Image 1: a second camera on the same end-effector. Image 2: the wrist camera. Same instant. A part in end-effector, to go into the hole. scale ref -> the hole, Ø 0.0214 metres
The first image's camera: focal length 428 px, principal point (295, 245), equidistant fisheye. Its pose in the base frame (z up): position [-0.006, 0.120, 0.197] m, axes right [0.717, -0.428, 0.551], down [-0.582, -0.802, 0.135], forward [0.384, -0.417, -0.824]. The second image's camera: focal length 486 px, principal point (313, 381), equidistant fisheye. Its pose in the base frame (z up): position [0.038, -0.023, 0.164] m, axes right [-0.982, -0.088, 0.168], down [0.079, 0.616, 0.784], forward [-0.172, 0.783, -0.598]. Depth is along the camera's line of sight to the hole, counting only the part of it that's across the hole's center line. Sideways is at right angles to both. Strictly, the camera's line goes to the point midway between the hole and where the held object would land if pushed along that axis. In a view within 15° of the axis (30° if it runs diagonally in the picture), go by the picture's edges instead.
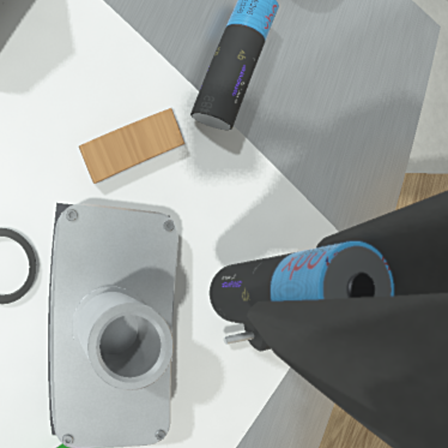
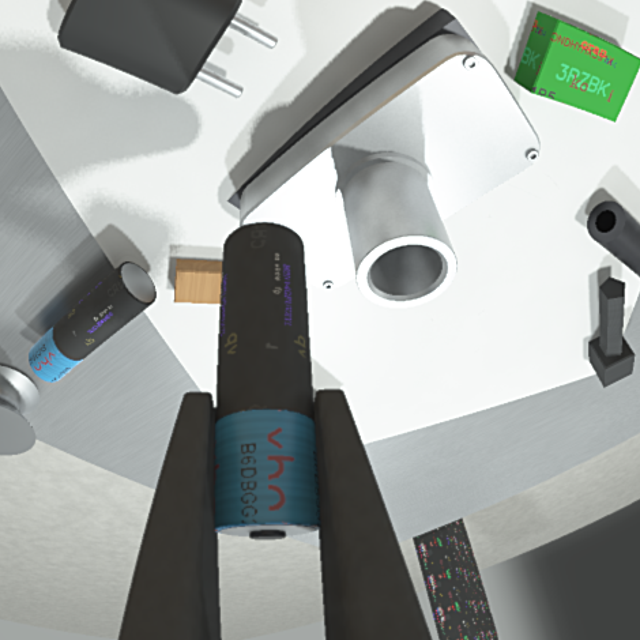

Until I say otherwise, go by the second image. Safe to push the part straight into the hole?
Not yet. Swing the part's back end 2° to the right and 7° nearer to the camera, pivoting on its tip. Move the part 37.3 mm to the right and 19.3 mm further from the camera. Then push it straight in.
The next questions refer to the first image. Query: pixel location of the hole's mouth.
(131, 347)
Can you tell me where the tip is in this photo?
(236, 293)
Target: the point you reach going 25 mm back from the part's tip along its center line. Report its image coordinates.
(267, 292)
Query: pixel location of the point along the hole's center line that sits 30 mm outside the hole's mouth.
(156, 371)
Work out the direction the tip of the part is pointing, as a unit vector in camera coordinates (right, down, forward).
[-0.50, 0.11, 0.86]
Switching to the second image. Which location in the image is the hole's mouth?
(407, 274)
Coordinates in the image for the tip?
(264, 248)
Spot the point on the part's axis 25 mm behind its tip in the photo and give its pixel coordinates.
(263, 331)
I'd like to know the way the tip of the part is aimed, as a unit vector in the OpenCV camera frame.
[-0.05, -0.91, 0.41]
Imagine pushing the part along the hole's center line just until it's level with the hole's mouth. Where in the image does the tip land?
(264, 244)
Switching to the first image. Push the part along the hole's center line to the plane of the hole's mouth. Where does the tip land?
(234, 293)
